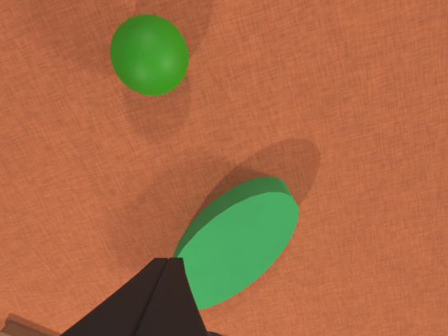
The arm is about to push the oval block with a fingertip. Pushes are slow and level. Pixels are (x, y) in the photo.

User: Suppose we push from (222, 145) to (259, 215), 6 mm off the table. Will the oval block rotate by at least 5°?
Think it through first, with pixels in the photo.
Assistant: In the photo, it goes mostly down.
The center of mass is at (228, 244). Projected to the push's height, it's at (228, 236).
The push's line passes right of the center of mass.
Pushing down, right of the center of mass, turns it clockwise.
Answer: Yes.
